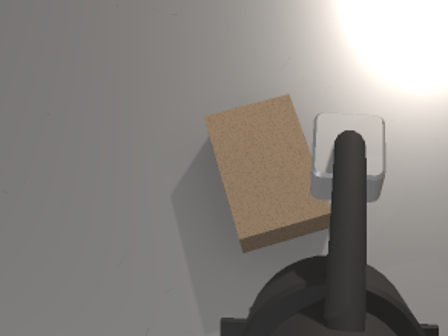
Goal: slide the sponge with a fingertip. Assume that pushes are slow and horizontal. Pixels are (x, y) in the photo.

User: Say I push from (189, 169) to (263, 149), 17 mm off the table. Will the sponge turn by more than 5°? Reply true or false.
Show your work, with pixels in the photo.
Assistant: In the photo, it goes mostly right.
The center of mass is at (266, 171).
The push's line passes above the center of mass.
Pushing right, above the center of mass, turns it clockwise.
Answer: true
